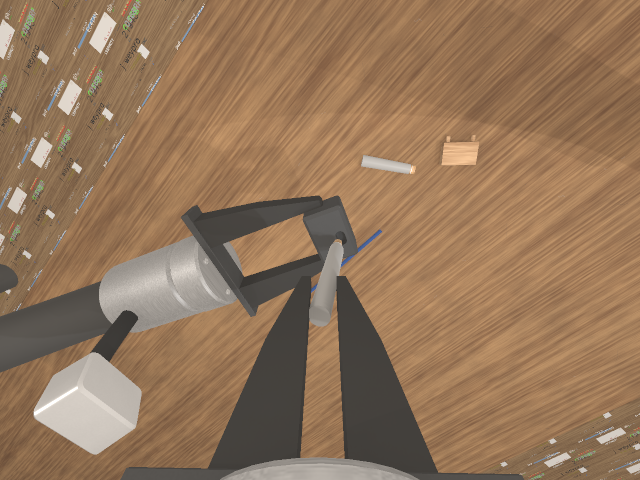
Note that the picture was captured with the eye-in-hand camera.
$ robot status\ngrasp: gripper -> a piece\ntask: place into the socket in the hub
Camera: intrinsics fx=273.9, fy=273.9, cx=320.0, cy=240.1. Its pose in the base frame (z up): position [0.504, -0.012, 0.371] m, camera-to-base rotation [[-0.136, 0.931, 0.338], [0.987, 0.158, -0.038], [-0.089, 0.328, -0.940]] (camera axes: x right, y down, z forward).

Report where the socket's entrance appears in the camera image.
(341, 238)
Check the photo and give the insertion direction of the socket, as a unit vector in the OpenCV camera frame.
[0.02, -0.49, 0.87]
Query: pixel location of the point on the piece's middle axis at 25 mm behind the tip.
(332, 264)
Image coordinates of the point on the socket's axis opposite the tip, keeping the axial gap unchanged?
(341, 241)
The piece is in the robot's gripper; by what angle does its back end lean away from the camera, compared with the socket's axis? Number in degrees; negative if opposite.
0
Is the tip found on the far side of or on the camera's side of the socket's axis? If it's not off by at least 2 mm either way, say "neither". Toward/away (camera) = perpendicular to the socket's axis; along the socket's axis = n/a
Far side
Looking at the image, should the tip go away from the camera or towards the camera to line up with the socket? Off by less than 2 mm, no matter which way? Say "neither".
Towards
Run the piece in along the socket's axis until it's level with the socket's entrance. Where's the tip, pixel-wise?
(337, 241)
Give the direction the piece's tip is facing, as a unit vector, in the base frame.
[-0.21, 0.08, -0.97]
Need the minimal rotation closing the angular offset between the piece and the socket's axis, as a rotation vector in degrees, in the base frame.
[-10, -3, 2]
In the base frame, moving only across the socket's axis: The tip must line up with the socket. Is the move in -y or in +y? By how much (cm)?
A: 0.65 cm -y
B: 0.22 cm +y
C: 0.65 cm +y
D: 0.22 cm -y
B
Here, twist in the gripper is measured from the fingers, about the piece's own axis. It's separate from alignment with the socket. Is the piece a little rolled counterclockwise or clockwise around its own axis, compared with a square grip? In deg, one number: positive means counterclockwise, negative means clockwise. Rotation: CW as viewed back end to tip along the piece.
0
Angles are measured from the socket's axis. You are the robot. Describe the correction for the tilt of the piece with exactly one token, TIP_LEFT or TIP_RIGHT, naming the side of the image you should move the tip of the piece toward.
TIP_LEFT
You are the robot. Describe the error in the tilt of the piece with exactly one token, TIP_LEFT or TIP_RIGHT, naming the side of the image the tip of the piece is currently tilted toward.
TIP_RIGHT
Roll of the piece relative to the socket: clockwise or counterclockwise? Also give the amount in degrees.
22° clockwise
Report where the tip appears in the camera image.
(337, 245)
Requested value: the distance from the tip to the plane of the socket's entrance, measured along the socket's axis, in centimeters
0.55
